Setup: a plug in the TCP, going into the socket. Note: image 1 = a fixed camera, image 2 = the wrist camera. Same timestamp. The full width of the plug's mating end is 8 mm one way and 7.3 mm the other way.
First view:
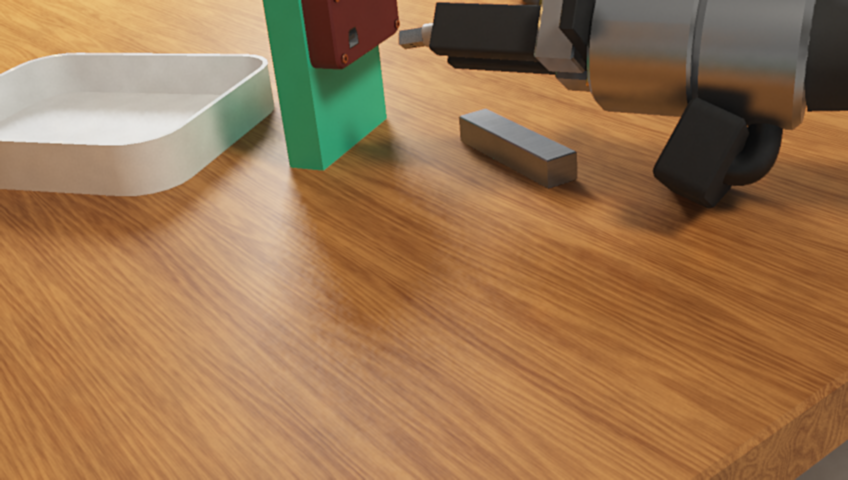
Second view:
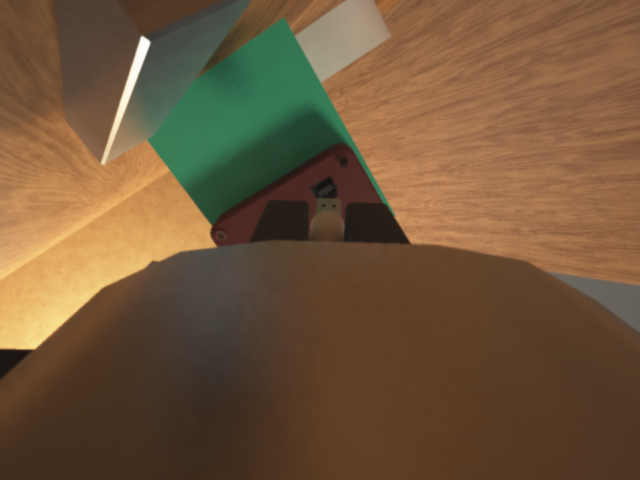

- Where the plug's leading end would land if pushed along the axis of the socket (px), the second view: (326, 189)
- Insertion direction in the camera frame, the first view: [-0.91, -0.11, 0.39]
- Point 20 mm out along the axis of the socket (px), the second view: (326, 204)
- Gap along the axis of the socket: 26.1 mm
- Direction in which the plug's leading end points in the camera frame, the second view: [0.06, -0.54, 0.84]
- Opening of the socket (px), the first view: (353, 37)
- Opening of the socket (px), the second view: (325, 191)
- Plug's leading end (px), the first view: (401, 39)
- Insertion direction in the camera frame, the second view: [-0.02, -0.37, 0.93]
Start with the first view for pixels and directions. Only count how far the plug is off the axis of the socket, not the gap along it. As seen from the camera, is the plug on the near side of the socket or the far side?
near
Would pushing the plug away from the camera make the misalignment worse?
No
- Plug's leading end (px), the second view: (329, 207)
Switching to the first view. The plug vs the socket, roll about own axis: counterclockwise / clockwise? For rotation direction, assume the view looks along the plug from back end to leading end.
Clockwise
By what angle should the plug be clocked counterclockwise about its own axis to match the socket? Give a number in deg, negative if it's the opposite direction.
33
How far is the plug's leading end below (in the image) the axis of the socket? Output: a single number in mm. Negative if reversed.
0.4
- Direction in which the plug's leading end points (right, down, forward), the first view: [-0.95, 0.08, 0.31]
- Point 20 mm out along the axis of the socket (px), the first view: (390, 38)
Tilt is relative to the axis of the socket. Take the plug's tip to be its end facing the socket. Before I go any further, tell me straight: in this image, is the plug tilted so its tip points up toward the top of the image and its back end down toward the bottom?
No
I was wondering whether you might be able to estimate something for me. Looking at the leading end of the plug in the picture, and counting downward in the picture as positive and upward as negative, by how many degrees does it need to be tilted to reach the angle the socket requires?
-10°
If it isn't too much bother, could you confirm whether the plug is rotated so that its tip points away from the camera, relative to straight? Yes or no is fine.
No
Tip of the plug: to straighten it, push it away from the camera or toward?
Away
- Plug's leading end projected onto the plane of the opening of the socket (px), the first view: (352, 38)
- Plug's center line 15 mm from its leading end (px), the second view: (327, 229)
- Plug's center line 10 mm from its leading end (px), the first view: (421, 36)
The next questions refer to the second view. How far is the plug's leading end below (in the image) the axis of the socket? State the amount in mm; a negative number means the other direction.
-0.6
